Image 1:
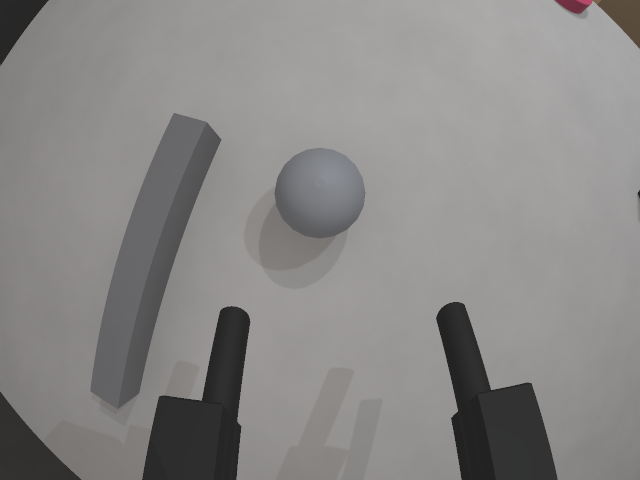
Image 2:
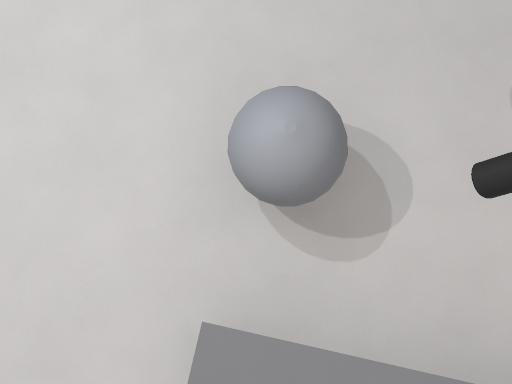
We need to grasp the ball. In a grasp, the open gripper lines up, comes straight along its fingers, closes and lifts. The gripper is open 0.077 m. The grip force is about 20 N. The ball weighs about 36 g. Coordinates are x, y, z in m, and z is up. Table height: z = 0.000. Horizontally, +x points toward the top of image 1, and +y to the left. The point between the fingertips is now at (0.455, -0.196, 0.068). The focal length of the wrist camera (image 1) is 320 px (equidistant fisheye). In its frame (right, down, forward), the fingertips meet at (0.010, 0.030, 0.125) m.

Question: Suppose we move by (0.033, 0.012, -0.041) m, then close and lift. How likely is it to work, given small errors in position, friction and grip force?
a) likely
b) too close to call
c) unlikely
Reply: c

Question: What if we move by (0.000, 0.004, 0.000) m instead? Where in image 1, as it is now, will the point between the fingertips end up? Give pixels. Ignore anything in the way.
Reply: (334, 316)

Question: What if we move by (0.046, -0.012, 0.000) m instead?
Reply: (376, 201)
